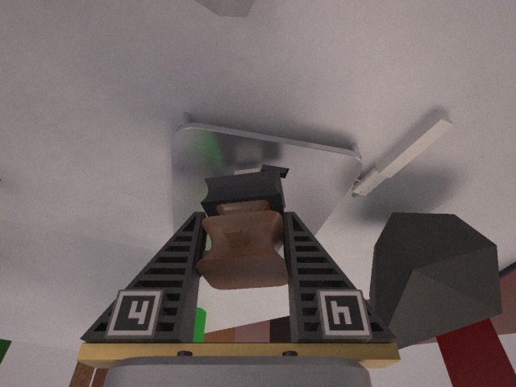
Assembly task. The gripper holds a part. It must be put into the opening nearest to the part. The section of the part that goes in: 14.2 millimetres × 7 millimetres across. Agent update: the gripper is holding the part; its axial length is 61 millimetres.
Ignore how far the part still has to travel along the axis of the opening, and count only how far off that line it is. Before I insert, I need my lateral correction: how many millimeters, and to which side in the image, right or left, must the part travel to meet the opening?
15 mm, right
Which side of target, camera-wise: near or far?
Near.
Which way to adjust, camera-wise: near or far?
Far.
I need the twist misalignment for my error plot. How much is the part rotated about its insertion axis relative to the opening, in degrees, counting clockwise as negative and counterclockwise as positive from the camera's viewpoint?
22.4°
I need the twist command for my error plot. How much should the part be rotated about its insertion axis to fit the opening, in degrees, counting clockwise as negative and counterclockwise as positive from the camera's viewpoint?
-22.4°
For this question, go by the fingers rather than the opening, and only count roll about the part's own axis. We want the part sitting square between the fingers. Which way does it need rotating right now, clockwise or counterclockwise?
It needs rotating clockwise, by 10.1°.
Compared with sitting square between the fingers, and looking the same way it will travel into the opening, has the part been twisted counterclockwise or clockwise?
counterclockwise
